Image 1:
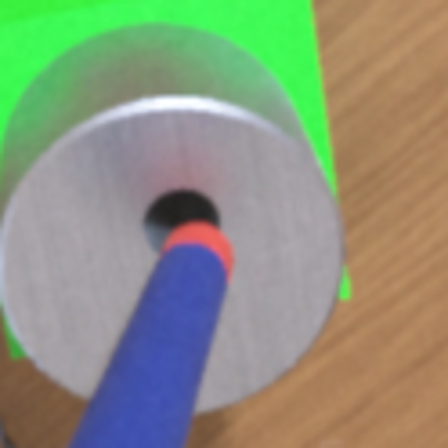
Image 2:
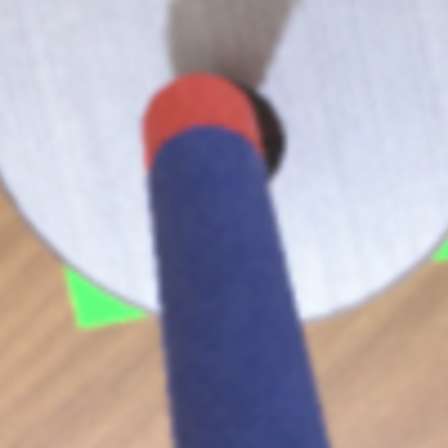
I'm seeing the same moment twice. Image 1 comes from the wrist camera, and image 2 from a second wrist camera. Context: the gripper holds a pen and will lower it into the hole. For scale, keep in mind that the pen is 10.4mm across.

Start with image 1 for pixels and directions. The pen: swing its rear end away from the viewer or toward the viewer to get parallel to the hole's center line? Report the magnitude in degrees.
Away, 15 deg

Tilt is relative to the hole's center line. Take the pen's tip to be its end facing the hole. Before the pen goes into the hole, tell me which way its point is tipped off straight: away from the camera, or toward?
Away

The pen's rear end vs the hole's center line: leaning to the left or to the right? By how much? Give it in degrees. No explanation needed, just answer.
Left, 8 deg

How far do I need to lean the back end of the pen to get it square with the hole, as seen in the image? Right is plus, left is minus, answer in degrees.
8°

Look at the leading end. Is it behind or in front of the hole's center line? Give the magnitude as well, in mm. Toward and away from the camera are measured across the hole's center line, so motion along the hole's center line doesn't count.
Behind, 3.1 mm

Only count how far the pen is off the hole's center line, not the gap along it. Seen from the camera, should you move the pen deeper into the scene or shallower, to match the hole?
Shallower
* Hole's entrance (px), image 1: [181, 224]
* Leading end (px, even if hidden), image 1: [198, 257]
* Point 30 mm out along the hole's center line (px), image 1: [203, 318]
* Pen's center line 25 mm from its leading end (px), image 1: [182, 299]
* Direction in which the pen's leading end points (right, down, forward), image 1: [0.17, -0.18, 0.97]
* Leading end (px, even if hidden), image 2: [197, 123]
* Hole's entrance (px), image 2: [226, 141]
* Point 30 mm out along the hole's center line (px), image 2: [179, 204]
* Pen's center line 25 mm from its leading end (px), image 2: [216, 235]
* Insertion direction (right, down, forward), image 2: [-0.01, -0.20, 0.98]
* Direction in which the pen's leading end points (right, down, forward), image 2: [-0.20, -0.40, 0.89]
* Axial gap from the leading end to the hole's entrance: 5.6 mm
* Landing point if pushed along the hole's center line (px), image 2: [205, 113]
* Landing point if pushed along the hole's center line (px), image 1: [194, 241]

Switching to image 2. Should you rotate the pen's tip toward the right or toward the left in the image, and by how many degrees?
Toward the right, 11°

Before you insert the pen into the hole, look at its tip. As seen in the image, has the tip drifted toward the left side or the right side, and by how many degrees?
The left side, 11 degrees

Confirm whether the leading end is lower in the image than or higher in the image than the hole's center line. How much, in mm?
Higher, 2.7 mm

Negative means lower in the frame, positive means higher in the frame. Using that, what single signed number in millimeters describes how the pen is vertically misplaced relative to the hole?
+2.7 mm
